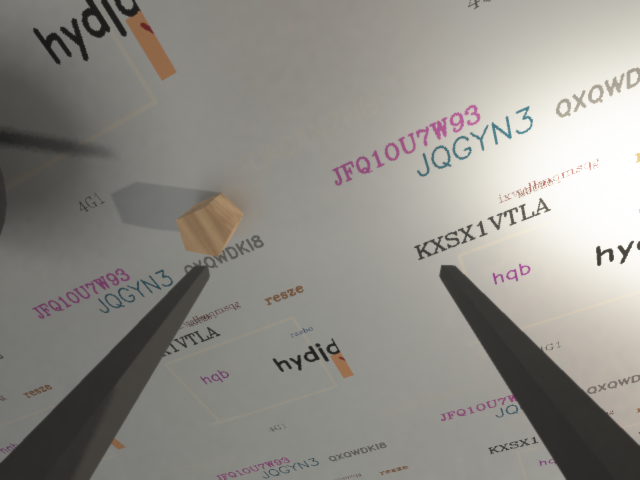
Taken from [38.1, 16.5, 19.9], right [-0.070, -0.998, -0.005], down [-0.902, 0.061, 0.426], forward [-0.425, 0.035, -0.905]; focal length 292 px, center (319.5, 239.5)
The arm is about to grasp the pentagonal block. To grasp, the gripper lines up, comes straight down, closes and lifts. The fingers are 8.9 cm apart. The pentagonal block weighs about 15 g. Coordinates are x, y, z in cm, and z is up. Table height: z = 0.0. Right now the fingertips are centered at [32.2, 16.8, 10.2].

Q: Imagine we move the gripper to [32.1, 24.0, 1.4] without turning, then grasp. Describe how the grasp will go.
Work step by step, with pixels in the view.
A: Open fingertips: [149, 210] and [281, 209]
Their height above the table: 1.4 cm
Way in: clear.
The fingers overlap it by 1.8 cm from their tips.
Width at the pads: 2.7 cm
Once gripped, the pads press on it about 20° from head-on.
Weight: about 15 g
Center of mass: [211, 224], 1.0 cm horizontally from the middle of where it's gripped
The pads can hold that.
Answer: It's held firmly, and lifts cleanly.
